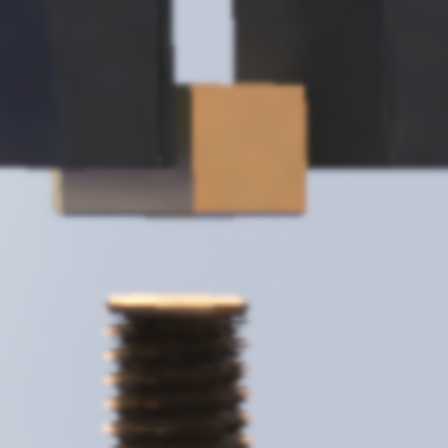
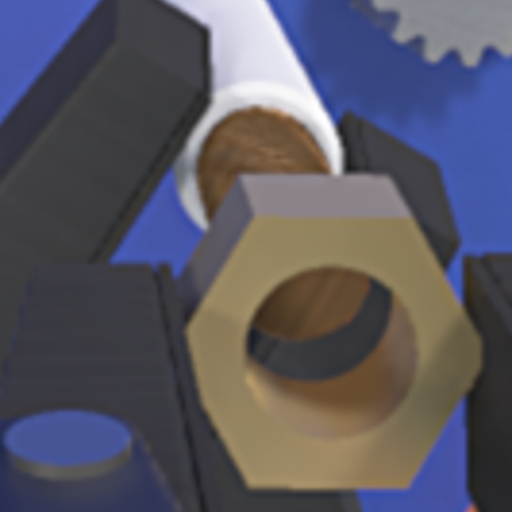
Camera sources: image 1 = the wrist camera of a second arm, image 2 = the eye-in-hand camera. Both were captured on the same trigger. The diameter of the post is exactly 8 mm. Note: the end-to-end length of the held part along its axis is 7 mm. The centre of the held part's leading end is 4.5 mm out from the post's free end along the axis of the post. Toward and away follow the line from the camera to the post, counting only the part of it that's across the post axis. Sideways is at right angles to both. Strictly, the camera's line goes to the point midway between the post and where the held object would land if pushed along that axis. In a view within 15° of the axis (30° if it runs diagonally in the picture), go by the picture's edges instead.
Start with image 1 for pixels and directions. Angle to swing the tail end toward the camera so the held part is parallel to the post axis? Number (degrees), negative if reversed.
0
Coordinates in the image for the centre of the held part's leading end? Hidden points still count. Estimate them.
[174, 216]
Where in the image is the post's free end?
[176, 300]
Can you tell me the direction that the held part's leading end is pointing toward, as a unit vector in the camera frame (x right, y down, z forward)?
[0.00, 0.99, -0.15]
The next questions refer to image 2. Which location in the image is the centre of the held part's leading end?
[310, 300]
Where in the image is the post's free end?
[298, 269]
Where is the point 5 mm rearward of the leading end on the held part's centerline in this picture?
[325, 338]
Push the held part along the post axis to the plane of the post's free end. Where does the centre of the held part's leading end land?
[298, 269]
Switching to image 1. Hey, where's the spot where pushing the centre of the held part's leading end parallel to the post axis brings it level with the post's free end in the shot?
[176, 300]
